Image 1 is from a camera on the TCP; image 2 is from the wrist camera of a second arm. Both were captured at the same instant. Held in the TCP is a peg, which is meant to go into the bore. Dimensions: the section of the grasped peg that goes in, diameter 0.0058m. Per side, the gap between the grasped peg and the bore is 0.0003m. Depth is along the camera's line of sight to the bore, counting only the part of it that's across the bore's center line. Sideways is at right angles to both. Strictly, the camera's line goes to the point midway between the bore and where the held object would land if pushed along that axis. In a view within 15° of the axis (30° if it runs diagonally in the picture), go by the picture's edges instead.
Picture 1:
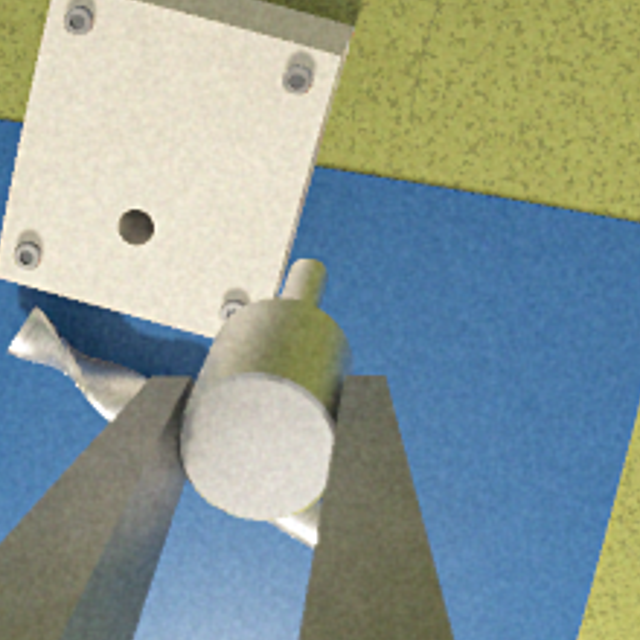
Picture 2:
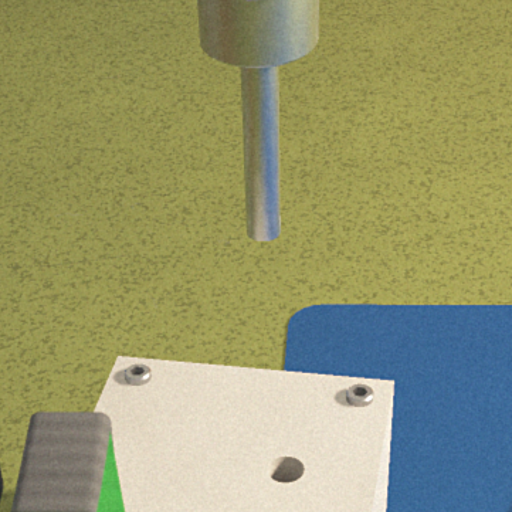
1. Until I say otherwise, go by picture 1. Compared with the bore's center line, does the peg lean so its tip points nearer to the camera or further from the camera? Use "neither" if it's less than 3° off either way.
neither
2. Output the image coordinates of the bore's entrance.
(135, 227)
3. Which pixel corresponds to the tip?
(308, 277)
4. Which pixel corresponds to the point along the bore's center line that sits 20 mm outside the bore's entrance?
(108, 263)
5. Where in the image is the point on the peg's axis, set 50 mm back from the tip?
(264, 425)
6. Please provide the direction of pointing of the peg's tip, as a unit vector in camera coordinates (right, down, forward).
[0.01, -0.40, 0.91]
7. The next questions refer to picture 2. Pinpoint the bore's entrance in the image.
(285, 469)
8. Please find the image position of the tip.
(263, 231)
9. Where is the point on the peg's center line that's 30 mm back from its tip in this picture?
(259, 58)
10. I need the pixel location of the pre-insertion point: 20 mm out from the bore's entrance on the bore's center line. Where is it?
(282, 377)
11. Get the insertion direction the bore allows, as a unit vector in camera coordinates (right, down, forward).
[0.06, 0.68, 0.73]
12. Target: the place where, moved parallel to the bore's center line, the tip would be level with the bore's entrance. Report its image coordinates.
(269, 352)
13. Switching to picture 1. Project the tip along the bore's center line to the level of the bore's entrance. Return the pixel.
(322, 228)
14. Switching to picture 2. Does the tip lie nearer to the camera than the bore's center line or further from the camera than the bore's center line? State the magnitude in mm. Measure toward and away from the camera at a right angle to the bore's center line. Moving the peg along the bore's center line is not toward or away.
Further, 31.2 mm
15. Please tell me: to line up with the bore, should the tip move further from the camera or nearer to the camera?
Nearer
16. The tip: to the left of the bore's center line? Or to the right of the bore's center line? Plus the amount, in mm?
Left, 2.1 mm
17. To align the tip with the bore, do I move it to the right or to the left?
Right
